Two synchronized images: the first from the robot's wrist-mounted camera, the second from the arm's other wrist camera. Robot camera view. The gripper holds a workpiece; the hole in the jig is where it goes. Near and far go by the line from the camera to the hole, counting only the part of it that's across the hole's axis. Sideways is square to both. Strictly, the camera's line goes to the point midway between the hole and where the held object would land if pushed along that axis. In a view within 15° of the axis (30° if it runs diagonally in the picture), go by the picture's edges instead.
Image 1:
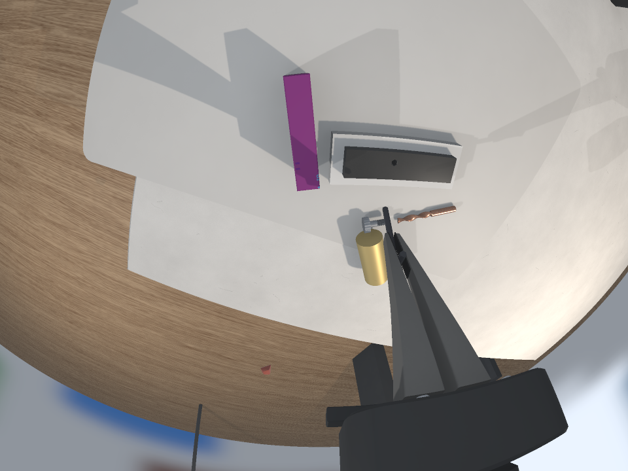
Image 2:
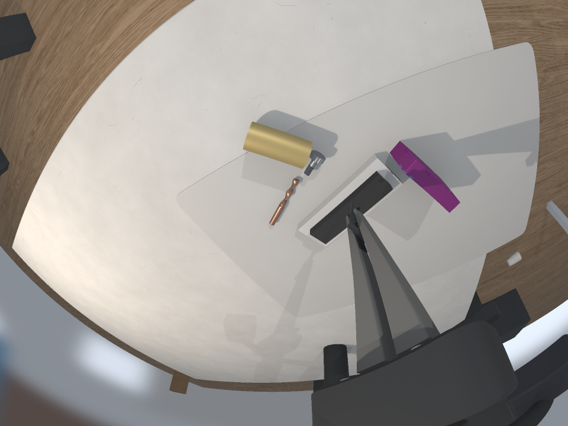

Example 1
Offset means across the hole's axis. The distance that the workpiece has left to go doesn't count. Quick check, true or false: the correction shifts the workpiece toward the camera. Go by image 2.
False
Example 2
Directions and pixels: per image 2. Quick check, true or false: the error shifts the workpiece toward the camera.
True
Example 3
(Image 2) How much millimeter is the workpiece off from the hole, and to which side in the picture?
3 mm to the left
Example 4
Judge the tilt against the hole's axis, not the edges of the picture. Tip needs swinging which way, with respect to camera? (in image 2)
Toward the camera.
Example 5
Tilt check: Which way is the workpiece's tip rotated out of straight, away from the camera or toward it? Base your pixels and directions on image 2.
The tip is rotated 20° away from the camera.
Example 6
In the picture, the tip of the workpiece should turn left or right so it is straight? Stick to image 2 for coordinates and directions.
left
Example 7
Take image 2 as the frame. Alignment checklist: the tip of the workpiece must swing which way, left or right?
left
